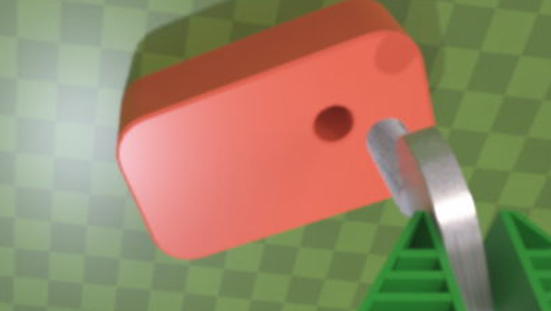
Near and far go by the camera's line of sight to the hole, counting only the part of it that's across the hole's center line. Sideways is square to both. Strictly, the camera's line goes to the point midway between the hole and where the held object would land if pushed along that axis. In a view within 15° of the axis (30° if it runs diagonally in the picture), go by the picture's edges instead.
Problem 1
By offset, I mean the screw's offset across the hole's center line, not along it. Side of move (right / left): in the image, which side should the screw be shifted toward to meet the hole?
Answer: Left
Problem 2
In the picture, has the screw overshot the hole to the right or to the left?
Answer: It has overshot to the right.
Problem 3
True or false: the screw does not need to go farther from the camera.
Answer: False
